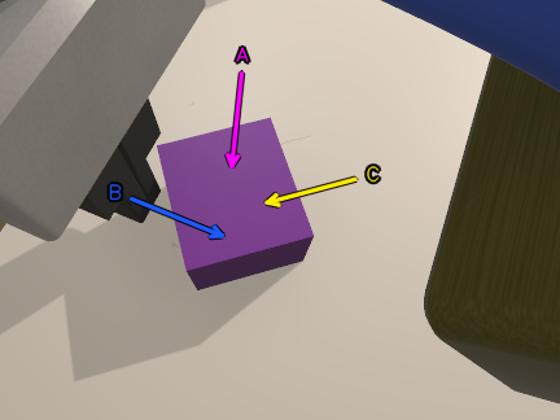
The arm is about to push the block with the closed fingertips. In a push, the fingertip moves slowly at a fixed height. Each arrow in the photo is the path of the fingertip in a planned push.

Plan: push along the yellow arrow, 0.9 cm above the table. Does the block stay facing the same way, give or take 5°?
Yes.
